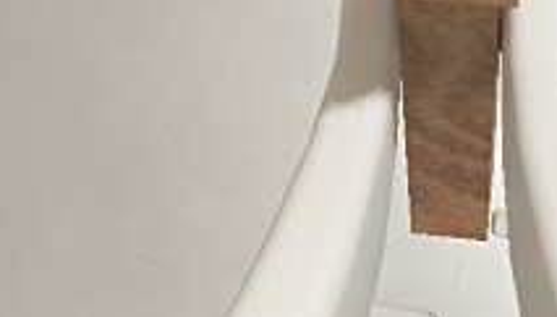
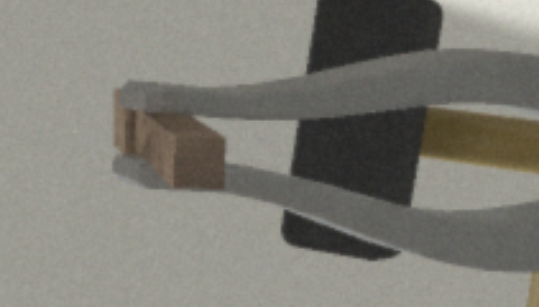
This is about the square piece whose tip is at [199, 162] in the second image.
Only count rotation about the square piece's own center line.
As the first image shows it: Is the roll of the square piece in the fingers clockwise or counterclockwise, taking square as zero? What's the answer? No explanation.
Clockwise
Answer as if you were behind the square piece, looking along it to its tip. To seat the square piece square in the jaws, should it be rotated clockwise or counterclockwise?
Counterclockwise
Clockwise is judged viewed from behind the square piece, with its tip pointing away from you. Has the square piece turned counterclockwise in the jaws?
No
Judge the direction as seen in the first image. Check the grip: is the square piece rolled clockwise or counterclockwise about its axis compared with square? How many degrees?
Clockwise, 5°
